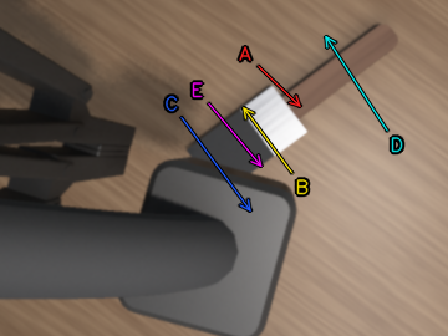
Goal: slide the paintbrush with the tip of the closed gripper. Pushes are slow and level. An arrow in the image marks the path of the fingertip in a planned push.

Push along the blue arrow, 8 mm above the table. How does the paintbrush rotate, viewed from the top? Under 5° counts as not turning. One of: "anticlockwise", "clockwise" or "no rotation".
anticlockwise
